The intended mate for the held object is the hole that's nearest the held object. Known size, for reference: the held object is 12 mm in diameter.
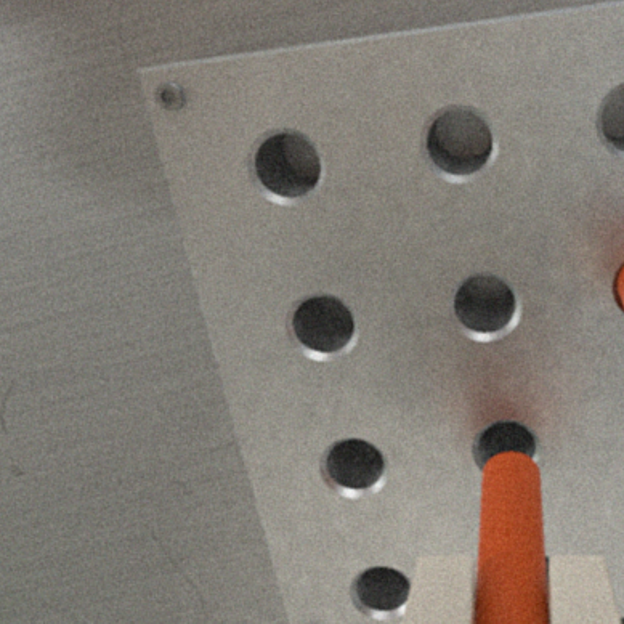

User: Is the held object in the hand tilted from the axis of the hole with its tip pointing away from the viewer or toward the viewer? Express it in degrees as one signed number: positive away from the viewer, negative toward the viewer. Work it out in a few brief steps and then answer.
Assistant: If it were straight, the held object would be seen about 35° from end-on
It's seen about 38° from end-on
Its tail end leans 38 - 35 = 3° away from the viewer, so its tip points toward the viewer
Answer: -3
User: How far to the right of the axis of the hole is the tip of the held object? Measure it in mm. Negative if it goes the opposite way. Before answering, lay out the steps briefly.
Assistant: Tip at [511, 476], hole at [506, 450]
Gap along the axis ≈ 4.6 mm
Pushed straight in, it lands at [511, 463]
Its miss has a component of 4.5 px to the right
Scale that way ≈ 4.78 px/mm
Offset = 4.5 / 4.78 = 0.9 mm
Answer: 0.9
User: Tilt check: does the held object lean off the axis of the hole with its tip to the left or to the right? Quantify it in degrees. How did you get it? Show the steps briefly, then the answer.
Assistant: Tip at [511, 476]
30 mm back along its center line: [511, 593]
If it were straight, that would be at [511, 584]
The difference has a component of 0.5 px to the right
At about 6.02 px/mm, that's 0.5 / 6.02 = 0.1 mm
Its tail end leans asin(0.1 / 30) = 0° that way
Answer: 0 degrees
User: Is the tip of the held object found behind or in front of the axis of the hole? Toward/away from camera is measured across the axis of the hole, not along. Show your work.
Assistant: Tip at [511, 476], hole at [506, 450]
Gap along the axis ≈ 4.6 mm
Pushed straight in, it lands at [511, 463]
Its miss has a component of 12.9 px away from the viewer
Scale that way ≈ 4.16 px/mm
Offset = 12.9 / 4.16 = 3.1 mm
Answer: Behind
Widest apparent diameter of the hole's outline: 59 px
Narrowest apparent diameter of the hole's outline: 51 px
